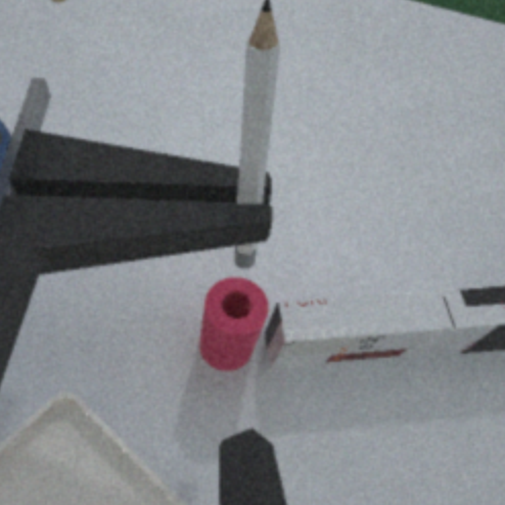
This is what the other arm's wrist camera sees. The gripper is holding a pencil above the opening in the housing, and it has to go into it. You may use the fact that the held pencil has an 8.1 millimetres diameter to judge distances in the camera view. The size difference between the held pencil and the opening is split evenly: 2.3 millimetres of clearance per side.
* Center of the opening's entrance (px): [236, 304]
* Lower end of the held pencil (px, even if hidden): [244, 262]
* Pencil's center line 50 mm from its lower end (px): [253, 163]
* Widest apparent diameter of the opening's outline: 30 px
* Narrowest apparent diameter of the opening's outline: 26 px
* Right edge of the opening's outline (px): [251, 308]
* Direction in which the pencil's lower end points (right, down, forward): [0.03, 0.51, 0.86]
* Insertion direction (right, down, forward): [-0.04, 0.44, 0.90]
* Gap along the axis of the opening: 29.0 mm
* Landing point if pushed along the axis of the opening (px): [235, 297]
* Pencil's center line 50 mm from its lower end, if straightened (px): [266, 173]

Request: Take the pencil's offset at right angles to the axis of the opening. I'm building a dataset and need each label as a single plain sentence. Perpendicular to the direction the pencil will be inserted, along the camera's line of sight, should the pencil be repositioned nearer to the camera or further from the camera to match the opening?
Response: It should be repositioned nearer to the camera.

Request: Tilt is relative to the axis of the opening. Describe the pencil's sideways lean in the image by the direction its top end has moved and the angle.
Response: Left, 5°

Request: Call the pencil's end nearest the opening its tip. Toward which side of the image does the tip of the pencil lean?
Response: Right

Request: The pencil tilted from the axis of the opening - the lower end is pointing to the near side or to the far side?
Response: Near side

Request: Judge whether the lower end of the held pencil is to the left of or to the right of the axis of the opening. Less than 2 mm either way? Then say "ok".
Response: ok
